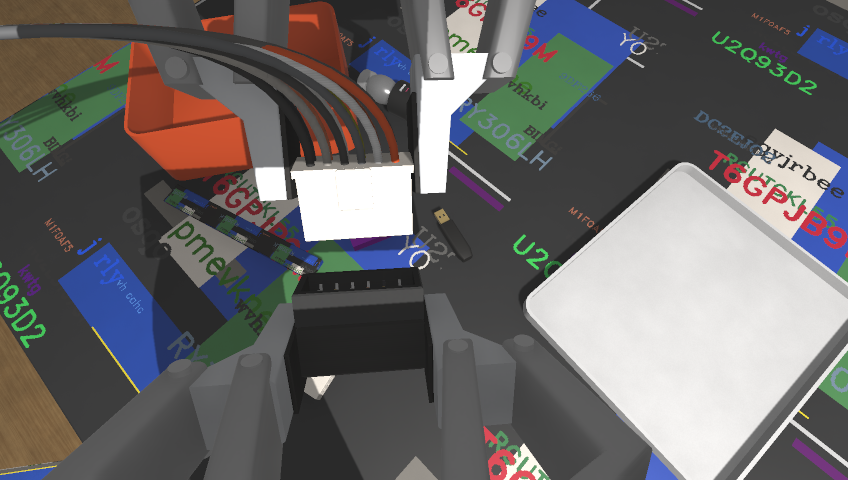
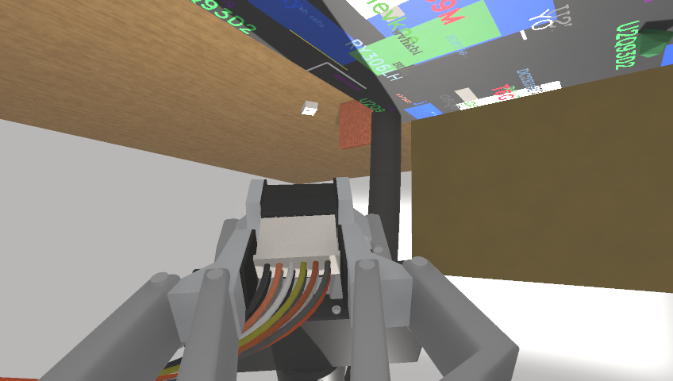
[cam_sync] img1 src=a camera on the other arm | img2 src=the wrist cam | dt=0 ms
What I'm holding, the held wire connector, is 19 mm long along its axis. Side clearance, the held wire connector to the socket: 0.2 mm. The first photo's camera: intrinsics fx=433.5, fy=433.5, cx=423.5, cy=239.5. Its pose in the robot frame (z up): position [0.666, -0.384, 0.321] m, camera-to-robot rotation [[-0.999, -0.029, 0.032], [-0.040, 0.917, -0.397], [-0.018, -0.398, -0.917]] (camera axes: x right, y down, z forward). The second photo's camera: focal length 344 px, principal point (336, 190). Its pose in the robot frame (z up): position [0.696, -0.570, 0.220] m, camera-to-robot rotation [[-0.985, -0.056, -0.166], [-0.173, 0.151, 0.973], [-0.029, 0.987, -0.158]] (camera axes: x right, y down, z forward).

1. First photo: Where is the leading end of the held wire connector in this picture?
(360, 229)
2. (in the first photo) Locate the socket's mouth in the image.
(359, 279)
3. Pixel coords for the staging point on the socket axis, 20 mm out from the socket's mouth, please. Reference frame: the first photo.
(353, 205)
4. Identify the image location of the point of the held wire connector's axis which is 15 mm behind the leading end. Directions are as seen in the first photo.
(355, 177)
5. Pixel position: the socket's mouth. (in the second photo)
(299, 225)
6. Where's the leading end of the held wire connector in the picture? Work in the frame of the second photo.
(299, 225)
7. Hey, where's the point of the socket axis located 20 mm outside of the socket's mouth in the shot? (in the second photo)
(298, 257)
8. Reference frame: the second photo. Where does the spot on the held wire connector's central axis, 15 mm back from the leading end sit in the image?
(298, 256)
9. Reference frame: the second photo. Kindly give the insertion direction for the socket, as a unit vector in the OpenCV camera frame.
[-0.07, -0.52, 0.85]
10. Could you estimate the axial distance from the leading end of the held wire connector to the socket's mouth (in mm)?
11 mm
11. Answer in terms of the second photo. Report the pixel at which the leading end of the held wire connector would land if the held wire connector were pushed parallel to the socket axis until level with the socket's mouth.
(299, 208)
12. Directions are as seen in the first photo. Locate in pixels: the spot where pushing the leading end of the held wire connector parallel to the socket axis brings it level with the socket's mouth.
(362, 267)
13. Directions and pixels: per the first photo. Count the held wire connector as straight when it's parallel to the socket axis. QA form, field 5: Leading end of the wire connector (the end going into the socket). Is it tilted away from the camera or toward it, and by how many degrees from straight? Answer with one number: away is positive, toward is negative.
11°
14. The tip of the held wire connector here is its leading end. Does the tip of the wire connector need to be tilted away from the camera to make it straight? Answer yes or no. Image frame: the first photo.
no
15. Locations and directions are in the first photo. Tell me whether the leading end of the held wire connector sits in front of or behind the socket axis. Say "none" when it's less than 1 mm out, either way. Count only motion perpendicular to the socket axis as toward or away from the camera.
behind
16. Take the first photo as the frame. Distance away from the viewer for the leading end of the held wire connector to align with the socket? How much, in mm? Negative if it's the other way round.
-9
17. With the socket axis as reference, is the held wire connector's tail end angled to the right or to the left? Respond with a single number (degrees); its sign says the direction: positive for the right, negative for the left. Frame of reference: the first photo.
-1
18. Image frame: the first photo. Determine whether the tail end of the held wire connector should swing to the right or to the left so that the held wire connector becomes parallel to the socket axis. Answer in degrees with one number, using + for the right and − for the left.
+1
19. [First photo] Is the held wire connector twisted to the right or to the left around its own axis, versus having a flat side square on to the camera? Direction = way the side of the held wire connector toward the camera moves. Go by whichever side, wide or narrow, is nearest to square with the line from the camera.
left
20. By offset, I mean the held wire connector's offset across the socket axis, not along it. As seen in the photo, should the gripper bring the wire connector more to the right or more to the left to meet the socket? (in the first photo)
It should bring it more to the left.
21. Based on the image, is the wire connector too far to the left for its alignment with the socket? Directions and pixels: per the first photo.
No
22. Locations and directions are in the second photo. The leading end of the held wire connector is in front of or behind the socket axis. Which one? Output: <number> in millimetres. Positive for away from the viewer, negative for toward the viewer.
-9
